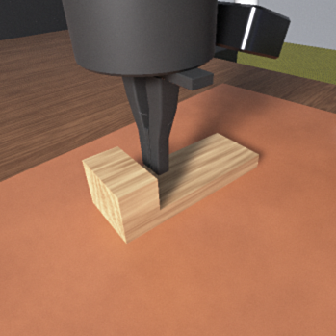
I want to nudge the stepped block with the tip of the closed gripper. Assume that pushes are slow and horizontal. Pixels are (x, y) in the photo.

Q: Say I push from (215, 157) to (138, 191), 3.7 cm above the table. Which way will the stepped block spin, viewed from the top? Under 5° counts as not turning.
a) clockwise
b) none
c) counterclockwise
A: a

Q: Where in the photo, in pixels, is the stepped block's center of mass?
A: (165, 179)

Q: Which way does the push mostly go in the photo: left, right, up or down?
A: left
